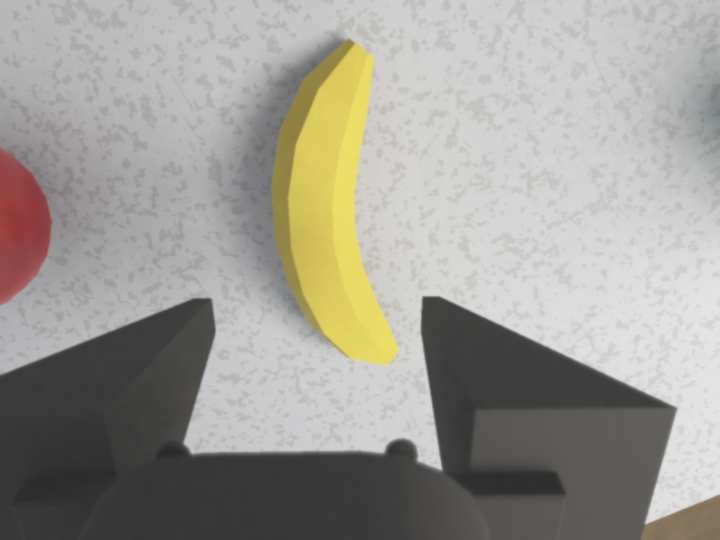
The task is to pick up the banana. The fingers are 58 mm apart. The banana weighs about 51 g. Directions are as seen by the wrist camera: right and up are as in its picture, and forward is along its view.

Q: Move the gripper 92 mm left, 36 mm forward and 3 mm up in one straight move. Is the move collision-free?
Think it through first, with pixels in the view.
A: Path of the gripper's tip: (317, 313) to (59, 296)
Height above the table: 66 mm to 30 mm
After 72 mm, a finger hits the ball at (9, 287).
Answer: No.

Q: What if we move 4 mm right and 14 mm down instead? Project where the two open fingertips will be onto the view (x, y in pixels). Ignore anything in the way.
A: (227, 365) and (434, 363)

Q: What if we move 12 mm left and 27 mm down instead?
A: (171, 410) and (378, 407)

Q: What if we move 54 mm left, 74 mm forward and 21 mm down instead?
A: (130, 350) and (271, 349)

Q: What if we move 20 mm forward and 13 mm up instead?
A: (231, 267) and (414, 266)

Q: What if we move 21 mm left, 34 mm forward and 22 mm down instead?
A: (178, 371) and (348, 370)

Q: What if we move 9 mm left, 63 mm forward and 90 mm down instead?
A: (232, 531) and (379, 529)
